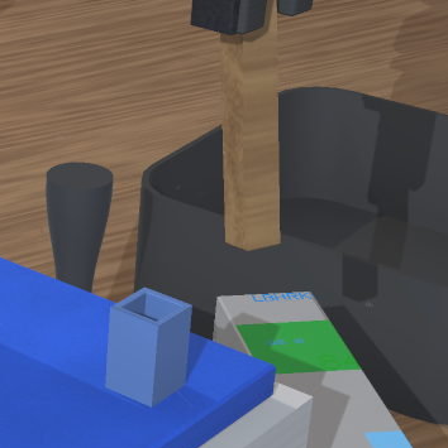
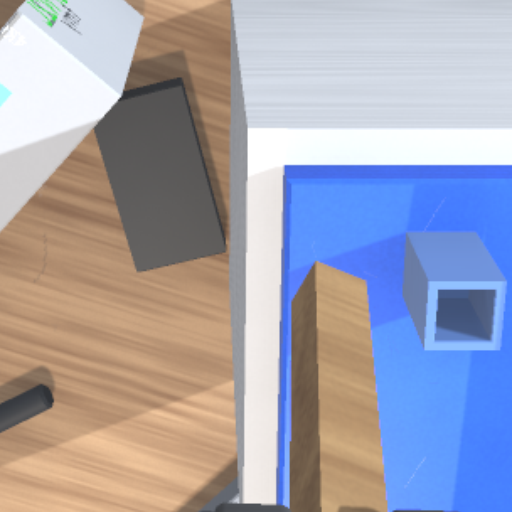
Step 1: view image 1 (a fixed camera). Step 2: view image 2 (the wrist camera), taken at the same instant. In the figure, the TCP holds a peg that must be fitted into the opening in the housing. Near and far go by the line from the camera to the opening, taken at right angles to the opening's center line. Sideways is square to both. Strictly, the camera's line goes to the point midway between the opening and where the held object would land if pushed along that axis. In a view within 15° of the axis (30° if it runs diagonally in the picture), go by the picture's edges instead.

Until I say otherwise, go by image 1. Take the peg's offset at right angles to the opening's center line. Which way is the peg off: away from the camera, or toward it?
away
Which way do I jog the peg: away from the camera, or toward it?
toward
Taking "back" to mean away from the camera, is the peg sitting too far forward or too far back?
too far back
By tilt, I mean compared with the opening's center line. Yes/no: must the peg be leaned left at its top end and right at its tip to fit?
no
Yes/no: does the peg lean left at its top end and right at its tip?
yes
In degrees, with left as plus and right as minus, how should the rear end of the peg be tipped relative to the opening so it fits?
-7°
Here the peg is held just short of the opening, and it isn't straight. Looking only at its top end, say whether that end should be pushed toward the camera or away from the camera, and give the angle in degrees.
Toward the camera, 9°
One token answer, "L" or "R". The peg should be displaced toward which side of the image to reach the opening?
L
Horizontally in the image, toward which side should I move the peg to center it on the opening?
The left.
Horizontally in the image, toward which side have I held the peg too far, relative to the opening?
The right.
